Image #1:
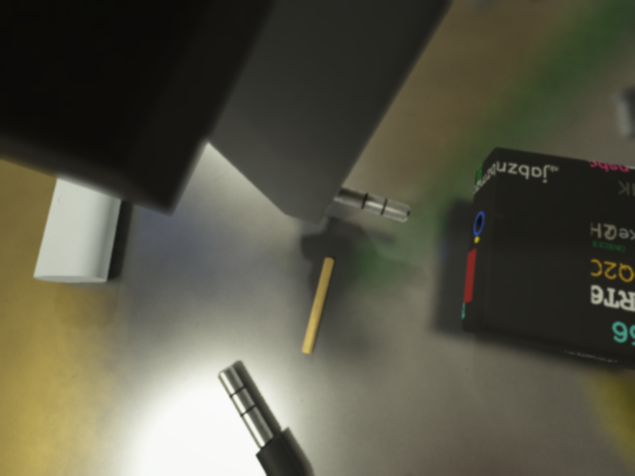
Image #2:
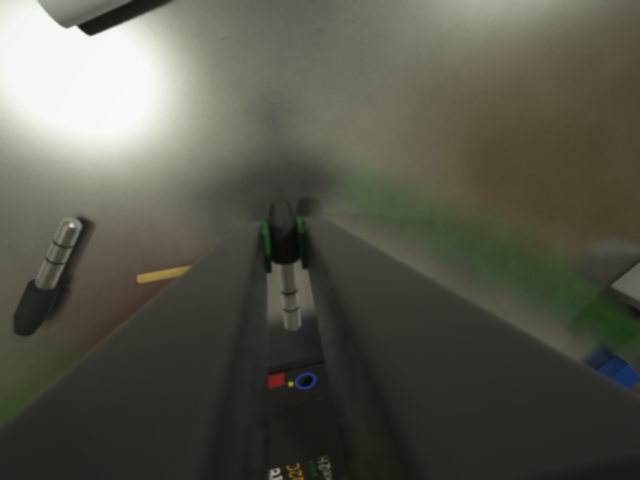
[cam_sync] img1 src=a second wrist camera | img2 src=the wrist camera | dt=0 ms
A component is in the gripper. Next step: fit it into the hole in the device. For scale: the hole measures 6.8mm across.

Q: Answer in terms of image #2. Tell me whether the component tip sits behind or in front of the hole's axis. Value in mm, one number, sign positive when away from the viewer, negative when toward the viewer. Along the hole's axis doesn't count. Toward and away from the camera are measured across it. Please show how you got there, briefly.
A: Image #2: tip at (293, 327), hole at (305, 380)
Image #1: tip at (408, 214), hole at (479, 223)
Let g be the gap along the axis, d the offset away from image #2's camera, and s the offset to the right in image #2
s ≈ 0.3 mm
In image #2 it looks 20.5 mm out along the axis: 0.75 g + 0.66 d = 20.5
In image #1 it looks 24.1 mm out along the axis: 0.95 g + 0.27 d + 0.14 s = 24.1
Solving: g = 24.4 mm, d = 3.4 mm
Final answer: 3.4

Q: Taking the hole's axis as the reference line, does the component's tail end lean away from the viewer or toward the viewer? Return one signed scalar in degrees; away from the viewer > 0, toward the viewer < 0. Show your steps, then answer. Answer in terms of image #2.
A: Tip at (293, 327)
50 mm back along its center line: (280, 206)
If it were straight, that would be at (263, 207)
The difference has a component of 1.8 px toward the viewer
At about 0.65 px/mm, that's 1.8 / 0.65 = 2.8 mm
Its tail end leans asin(2.8 / 50) = 3° that way, so its tip points away from the viewer
Final answer: -3

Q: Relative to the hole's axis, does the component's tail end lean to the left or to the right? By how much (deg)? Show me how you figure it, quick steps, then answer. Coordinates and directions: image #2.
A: Tip at (293, 327)
50 mm back along its center line: (280, 206)
If it were straight, that would be at (263, 207)
The difference has a component of 16.7 px to the right
At about 2.91 px/mm, that's 16.7 / 2.91 = 5.7 mm
Its tail end leans asin(5.7 / 50) = 7° that way, so its tip points to the left
Final answer: Right, 7°
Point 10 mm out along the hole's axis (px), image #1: (450, 218)
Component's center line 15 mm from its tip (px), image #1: (369, 202)
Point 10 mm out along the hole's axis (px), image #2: (300, 361)
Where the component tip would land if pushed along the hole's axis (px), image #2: (305, 375)
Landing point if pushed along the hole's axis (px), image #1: (475, 226)

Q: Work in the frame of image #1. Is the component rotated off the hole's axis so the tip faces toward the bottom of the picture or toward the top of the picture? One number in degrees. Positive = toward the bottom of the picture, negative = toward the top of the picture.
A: 7

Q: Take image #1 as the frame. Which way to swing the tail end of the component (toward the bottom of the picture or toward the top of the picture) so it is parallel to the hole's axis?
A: Down
